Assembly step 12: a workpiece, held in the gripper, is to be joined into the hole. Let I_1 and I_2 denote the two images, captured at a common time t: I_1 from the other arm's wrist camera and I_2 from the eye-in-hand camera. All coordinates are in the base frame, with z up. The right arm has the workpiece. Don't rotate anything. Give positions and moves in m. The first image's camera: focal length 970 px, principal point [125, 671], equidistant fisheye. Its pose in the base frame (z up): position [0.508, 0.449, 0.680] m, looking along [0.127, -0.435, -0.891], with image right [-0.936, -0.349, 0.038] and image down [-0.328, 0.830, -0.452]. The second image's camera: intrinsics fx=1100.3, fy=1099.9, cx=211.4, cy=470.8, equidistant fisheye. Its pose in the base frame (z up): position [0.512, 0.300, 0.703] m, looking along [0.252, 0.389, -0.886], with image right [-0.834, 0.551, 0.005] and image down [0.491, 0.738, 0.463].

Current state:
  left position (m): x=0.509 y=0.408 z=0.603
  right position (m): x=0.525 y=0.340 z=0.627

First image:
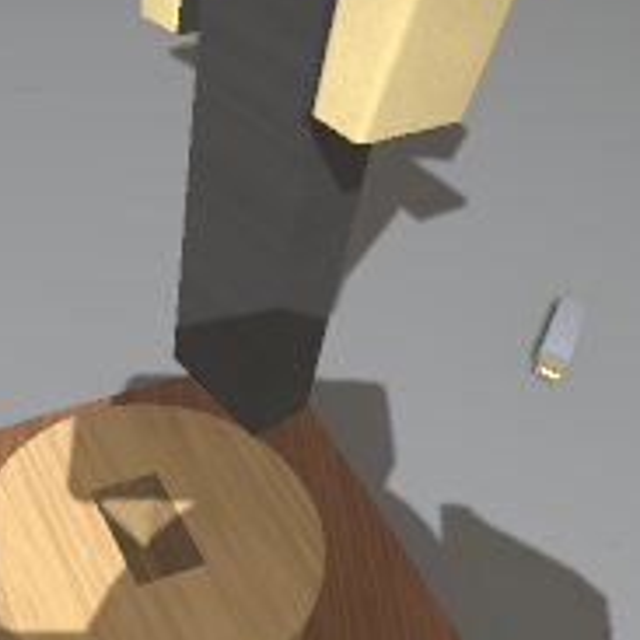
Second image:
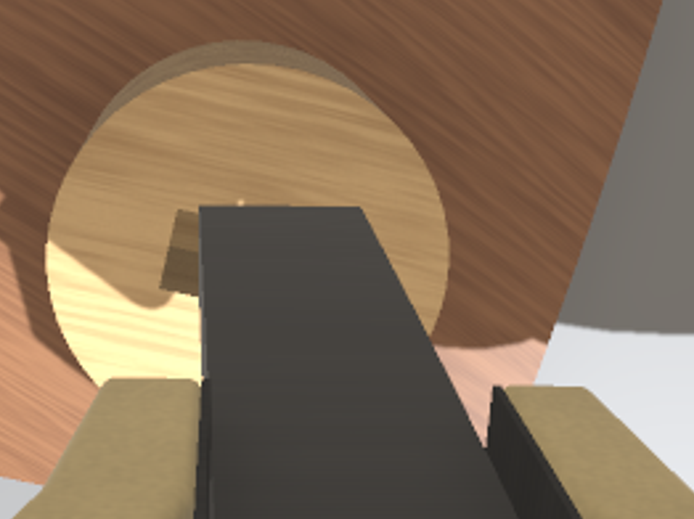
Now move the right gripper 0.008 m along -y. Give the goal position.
x=0.525 y=0.332 z=0.627
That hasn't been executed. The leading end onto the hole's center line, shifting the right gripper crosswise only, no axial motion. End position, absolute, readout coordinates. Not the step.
x=0.536 y=0.349 z=0.627
